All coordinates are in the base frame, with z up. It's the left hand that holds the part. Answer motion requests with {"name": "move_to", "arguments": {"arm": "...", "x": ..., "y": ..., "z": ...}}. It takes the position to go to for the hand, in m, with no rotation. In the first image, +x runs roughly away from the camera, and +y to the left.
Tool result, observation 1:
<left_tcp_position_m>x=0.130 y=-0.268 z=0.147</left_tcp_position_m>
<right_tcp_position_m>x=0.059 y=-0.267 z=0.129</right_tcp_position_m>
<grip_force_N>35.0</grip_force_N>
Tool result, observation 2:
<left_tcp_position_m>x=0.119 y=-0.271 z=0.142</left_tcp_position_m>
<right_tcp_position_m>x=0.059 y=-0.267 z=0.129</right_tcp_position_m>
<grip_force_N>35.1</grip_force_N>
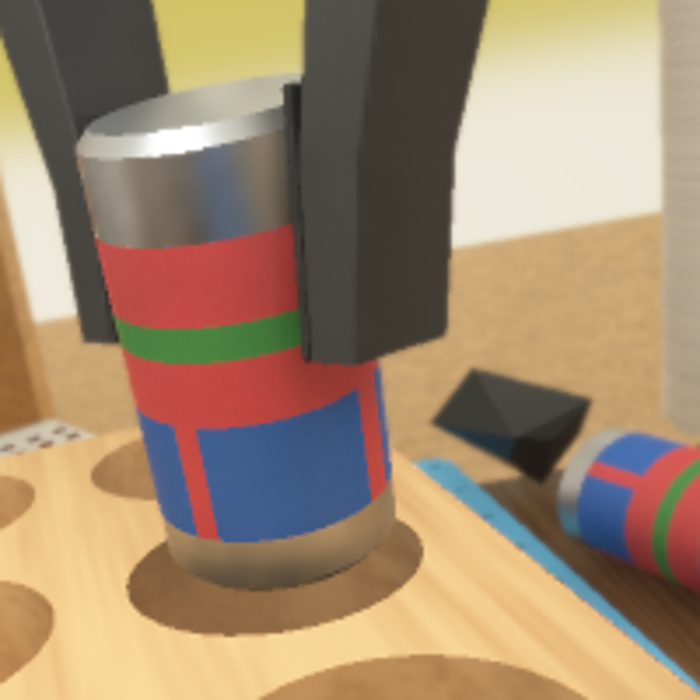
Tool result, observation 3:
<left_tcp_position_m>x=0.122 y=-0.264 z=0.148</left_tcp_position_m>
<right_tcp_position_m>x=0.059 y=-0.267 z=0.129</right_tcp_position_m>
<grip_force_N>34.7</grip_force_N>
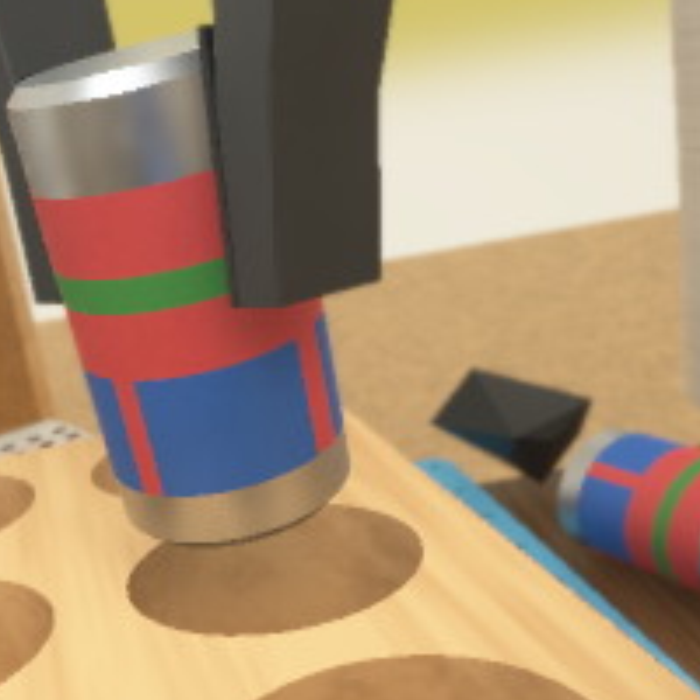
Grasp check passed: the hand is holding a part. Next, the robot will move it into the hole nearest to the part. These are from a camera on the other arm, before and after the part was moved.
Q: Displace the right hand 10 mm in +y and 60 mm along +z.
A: {"name": "move_to", "arguments": {"arm": "right", "x": 0.059, "y": -0.257, "z": 0.189}}
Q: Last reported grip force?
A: 34.7 N
